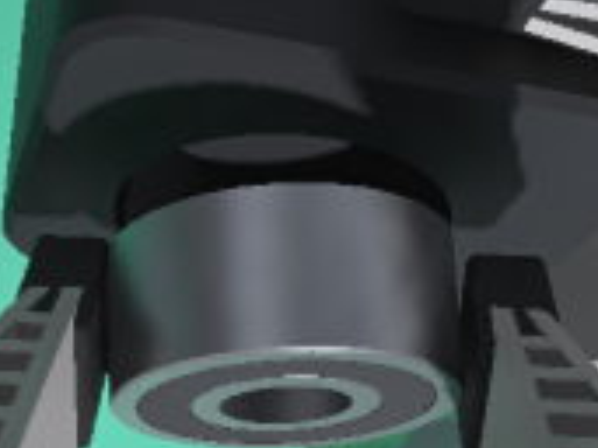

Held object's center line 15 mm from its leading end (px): (285, 405)
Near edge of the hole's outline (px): (284, 134)
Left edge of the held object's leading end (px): (107, 264)
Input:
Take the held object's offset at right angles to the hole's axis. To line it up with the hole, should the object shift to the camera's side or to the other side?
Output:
the other side
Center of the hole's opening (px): (280, 220)
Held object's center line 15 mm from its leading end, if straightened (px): (272, 401)
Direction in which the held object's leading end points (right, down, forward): [-0.02, -0.97, 0.26]
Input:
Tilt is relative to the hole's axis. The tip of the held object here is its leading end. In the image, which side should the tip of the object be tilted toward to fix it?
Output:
Right
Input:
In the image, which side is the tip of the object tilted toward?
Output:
Left
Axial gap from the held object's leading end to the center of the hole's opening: 6.7 mm
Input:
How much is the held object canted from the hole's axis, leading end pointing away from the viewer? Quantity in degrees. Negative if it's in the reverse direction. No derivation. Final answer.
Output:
-4
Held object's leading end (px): (278, 256)
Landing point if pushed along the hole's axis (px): (281, 195)
